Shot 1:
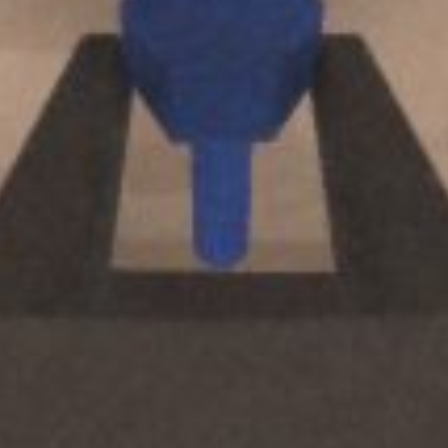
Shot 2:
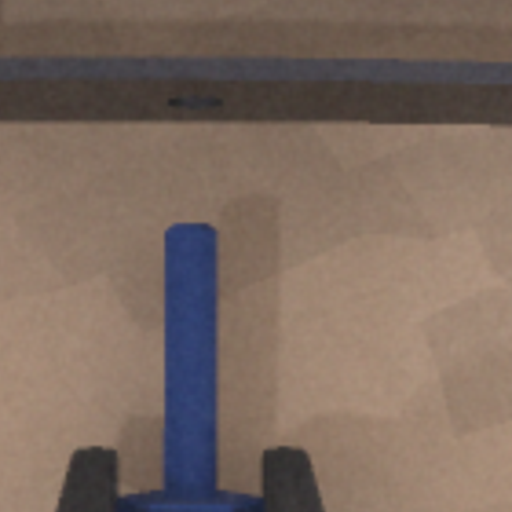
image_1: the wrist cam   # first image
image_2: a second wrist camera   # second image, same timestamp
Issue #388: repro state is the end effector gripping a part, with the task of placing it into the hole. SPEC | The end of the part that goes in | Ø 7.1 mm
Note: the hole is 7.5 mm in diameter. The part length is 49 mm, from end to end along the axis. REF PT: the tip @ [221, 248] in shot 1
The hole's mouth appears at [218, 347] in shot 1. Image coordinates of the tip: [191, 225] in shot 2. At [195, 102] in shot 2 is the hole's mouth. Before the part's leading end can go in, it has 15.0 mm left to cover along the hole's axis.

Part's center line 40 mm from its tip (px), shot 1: [221, 54]
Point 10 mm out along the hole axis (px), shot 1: [218, 314]
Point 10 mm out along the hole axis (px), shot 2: [195, 179]
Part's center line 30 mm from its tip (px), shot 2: [190, 452]
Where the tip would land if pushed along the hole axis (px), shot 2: [191, 114]
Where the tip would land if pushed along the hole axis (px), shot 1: [221, 301]
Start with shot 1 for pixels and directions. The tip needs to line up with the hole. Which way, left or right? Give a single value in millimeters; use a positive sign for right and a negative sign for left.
-0.5
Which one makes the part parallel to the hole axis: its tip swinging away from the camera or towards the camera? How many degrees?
Away, 1°
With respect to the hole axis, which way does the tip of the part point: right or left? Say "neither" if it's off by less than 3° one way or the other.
neither
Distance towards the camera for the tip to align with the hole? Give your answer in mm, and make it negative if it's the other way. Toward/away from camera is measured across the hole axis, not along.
7.1
